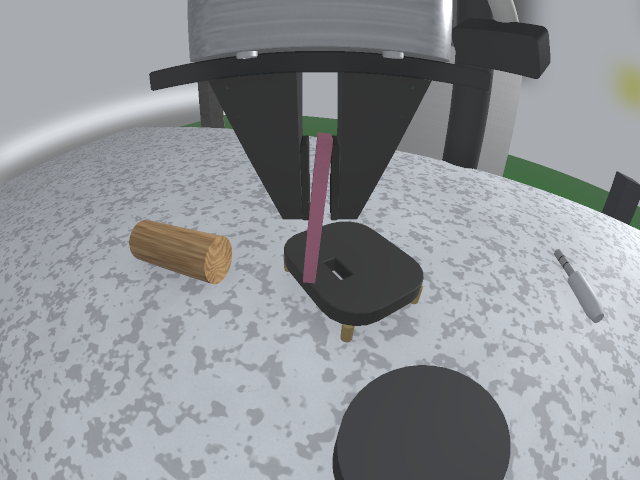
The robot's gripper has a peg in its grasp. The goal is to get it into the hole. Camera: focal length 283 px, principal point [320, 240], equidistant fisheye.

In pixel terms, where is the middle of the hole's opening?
[337, 267]
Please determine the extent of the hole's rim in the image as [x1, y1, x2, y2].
[323, 257, 352, 279]
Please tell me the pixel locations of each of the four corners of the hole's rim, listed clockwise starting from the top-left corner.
[323, 261], [335, 257], [352, 274], [341, 279]
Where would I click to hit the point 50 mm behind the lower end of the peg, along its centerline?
[324, 138]
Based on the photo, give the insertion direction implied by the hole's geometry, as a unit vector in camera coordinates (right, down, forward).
[-0.02, 0.83, 0.55]
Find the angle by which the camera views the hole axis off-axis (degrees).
51°
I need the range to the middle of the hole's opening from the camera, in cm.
12.3 cm
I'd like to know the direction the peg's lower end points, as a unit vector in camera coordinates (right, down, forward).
[-0.11, 0.86, 0.50]
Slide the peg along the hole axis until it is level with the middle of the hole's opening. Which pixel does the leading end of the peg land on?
[309, 287]
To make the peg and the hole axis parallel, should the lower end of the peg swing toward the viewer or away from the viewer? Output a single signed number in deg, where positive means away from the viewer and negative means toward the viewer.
+4
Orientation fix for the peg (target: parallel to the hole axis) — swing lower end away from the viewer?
yes
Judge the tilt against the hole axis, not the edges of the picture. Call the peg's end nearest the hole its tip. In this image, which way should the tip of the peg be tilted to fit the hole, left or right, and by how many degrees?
Right, 5 degrees
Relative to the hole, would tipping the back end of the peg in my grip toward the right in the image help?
No
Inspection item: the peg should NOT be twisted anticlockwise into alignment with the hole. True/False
False
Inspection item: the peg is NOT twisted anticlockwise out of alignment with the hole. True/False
True
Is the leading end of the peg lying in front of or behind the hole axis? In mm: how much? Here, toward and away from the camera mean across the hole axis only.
in front, 13 mm
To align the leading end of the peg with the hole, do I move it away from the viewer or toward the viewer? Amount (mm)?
away, 13 mm
